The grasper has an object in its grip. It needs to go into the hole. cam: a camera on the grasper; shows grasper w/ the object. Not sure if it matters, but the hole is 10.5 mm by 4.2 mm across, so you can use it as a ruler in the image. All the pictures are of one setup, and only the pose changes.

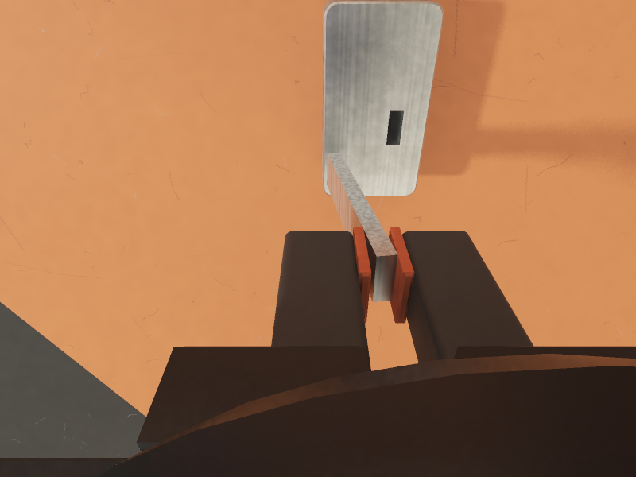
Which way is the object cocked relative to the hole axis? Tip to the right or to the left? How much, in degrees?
8.3 degrees left
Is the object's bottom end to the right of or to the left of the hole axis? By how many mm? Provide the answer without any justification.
21 mm left
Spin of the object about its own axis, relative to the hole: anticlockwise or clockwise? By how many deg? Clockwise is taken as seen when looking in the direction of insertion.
0.0 degrees
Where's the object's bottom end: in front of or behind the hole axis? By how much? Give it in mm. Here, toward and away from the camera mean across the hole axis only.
4 mm behind
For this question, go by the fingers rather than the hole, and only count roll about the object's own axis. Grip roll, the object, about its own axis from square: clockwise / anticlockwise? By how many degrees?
0.2 degrees anticlockwise
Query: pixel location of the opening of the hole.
[394, 127]
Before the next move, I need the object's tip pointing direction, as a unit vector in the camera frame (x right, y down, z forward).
[-0.13, -0.51, 0.85]

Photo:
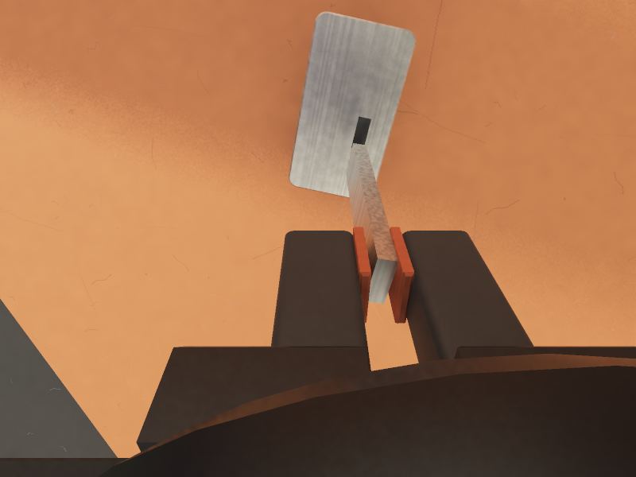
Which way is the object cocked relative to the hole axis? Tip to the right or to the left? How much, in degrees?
3.8 degrees left
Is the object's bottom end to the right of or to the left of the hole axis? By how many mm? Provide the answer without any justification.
2 mm left
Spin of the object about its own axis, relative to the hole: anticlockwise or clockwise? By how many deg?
1.9 degrees anticlockwise
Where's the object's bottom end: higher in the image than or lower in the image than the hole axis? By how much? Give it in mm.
4 mm lower
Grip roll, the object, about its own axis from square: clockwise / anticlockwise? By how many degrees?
9.1 degrees clockwise
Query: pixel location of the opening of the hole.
[361, 133]
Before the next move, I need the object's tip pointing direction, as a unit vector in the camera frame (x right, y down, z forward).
[0.00, -0.56, 0.83]

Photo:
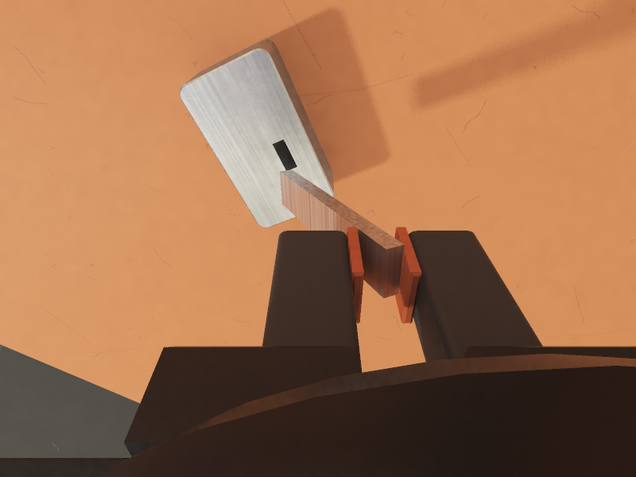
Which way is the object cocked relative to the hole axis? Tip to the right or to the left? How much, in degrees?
22.0 degrees left
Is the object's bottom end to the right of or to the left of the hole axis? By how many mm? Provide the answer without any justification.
2 mm right
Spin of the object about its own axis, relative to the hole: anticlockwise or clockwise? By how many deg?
23.4 degrees clockwise
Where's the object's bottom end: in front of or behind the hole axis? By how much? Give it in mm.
2 mm behind
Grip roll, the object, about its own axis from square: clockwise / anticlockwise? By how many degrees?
2.0 degrees anticlockwise
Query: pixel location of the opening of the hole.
[285, 155]
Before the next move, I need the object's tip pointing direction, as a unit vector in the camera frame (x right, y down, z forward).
[-0.41, -0.39, 0.83]
